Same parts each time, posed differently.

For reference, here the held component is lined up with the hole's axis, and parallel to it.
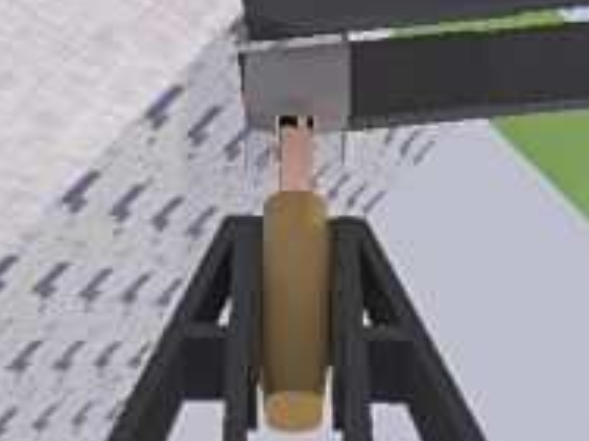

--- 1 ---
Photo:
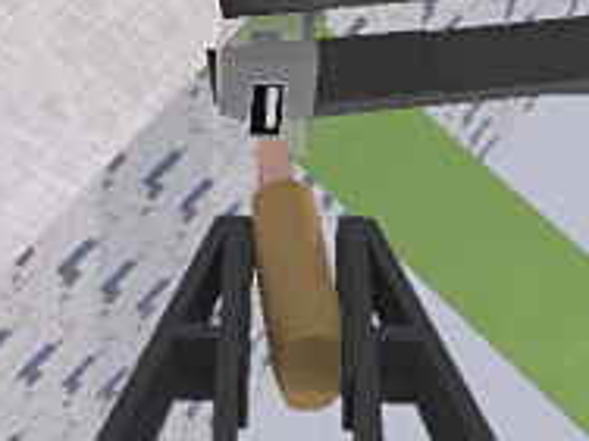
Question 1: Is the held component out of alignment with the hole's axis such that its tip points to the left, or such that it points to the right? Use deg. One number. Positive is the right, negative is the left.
-5
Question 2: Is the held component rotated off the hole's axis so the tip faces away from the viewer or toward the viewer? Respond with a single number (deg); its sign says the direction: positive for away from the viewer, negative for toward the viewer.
11
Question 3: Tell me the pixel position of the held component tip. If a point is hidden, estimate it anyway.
(271, 169)
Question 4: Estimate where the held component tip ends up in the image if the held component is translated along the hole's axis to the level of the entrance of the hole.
(268, 93)

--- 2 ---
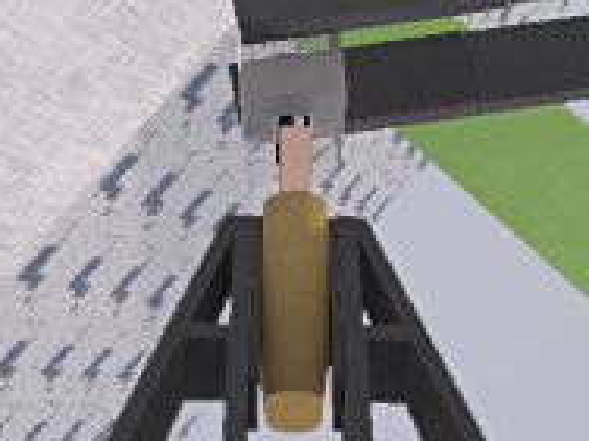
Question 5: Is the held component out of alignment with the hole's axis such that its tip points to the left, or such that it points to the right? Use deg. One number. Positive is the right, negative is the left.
4
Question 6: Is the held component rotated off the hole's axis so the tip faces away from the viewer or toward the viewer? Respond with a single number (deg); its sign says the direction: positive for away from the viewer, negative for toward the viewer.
-3
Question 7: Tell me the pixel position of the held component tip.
(295, 148)
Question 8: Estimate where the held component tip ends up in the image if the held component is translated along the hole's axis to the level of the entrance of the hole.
(293, 130)
